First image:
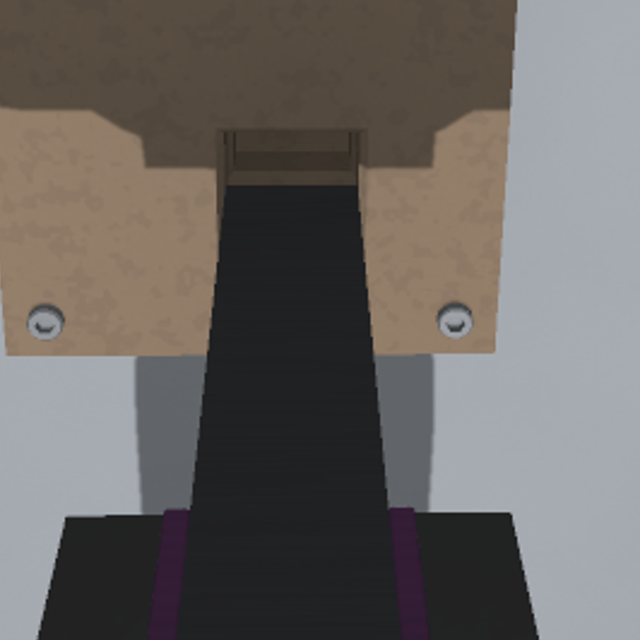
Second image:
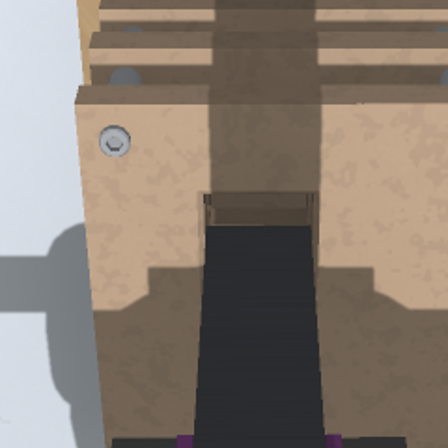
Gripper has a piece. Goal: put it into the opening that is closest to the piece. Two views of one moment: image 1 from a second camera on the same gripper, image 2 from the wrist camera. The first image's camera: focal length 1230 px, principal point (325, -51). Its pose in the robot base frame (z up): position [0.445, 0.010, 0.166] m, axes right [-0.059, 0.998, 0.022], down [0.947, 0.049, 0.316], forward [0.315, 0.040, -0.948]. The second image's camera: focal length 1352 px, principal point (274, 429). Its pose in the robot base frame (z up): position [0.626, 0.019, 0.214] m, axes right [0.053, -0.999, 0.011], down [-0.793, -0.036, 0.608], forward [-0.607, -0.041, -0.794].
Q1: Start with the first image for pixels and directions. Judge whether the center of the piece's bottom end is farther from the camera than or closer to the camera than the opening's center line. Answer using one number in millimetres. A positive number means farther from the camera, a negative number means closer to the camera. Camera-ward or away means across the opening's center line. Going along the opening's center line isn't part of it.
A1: +0.9
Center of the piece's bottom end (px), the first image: (291, 243)
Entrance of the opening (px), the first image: (291, 196)
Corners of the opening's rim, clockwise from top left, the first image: (223, 136), (360, 136), (357, 254), (225, 255)
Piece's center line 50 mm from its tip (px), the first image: (289, 591)
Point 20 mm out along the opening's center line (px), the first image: (291, 290)
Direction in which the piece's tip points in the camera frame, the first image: [-0.02, -0.32, 0.95]
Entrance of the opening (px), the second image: (258, 245)
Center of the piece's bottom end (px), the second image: (258, 270)
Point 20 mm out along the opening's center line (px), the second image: (258, 315)
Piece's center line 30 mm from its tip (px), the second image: (259, 388)
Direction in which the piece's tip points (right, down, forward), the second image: [-0.01, -0.61, 0.79]
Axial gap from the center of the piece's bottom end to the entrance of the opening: 9.1 mm
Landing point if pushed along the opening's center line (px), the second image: (258, 240)
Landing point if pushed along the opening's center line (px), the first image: (291, 203)
